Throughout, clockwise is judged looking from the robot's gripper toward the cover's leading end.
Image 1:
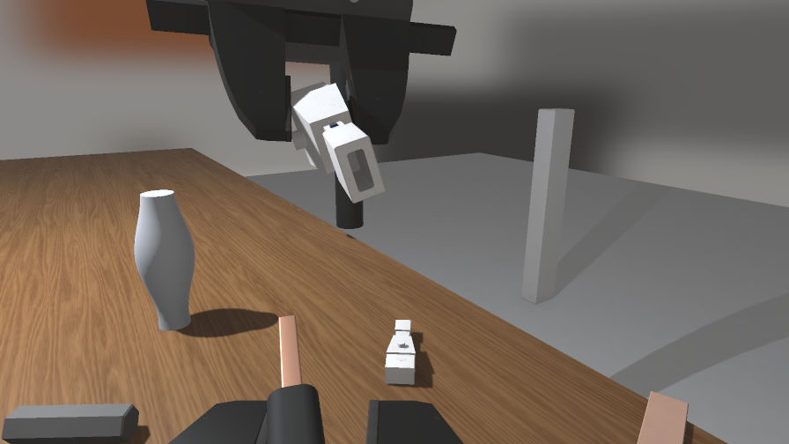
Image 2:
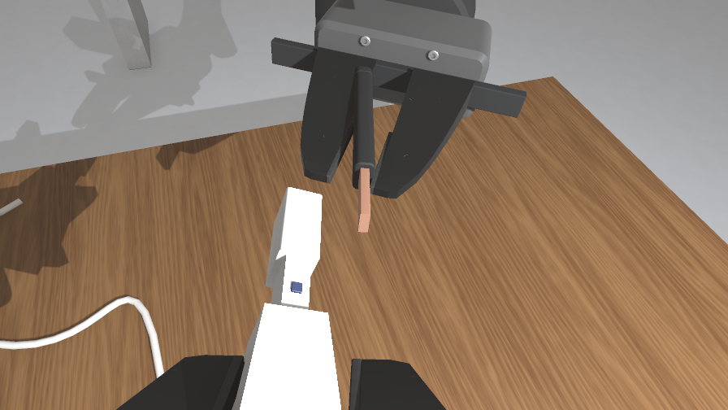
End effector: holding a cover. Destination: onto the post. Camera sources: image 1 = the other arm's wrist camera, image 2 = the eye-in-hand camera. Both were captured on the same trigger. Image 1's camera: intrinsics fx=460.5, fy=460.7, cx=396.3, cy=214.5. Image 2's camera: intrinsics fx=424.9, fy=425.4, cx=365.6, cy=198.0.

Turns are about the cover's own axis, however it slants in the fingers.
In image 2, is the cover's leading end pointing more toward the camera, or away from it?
away
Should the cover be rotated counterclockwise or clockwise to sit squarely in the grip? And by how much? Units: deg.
counterclockwise, 21°
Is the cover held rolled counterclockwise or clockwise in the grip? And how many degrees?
clockwise, 21°
